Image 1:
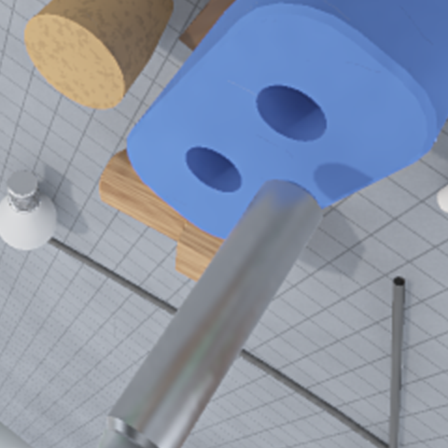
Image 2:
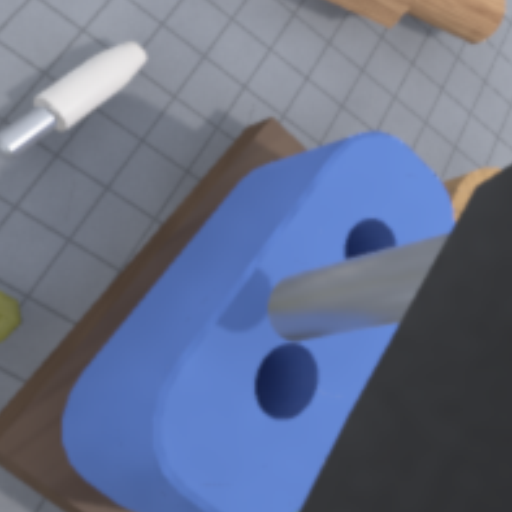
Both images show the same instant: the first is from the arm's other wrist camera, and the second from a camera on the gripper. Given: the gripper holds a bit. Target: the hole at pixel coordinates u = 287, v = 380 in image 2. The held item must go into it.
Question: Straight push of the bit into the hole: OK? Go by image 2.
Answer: No. Tilt the bit's rear end 3 deg toward the bottom of the picture, pivoting on its leading end. Move the bit 11.0 mm toward the bottom of the picture and 3.3 mm to the far side. Then slide it straight in.
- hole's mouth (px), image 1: [290, 113]
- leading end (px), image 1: [294, 197]
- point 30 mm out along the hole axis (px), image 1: [194, 258]
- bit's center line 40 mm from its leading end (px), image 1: [158, 408]
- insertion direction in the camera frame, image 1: [0.57, -0.68, 0.45]
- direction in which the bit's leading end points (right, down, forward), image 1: [0.59, -0.70, 0.40]
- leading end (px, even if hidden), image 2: [293, 307]
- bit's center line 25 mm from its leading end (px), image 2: [388, 286]
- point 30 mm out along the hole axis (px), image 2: [394, 377]
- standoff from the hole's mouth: 7.0 mm
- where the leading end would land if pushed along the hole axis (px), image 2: [272, 310]
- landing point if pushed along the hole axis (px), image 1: [313, 167]
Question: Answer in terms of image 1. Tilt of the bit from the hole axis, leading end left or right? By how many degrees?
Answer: right, 1 deg
